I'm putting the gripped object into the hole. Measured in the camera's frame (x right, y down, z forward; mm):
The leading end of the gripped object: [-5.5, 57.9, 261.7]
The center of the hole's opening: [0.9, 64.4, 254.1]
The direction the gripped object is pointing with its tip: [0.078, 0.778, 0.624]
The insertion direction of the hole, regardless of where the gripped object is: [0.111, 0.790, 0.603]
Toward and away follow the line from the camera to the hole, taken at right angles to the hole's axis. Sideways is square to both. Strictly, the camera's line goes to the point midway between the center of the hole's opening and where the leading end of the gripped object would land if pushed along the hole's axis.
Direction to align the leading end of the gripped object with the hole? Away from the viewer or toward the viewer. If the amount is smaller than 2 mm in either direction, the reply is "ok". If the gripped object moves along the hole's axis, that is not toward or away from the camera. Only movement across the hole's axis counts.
toward

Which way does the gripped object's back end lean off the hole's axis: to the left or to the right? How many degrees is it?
right, 2 degrees

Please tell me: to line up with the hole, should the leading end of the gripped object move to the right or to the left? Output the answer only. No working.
right

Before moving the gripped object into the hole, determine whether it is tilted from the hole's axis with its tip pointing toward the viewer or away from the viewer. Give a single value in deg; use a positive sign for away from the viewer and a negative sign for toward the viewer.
2
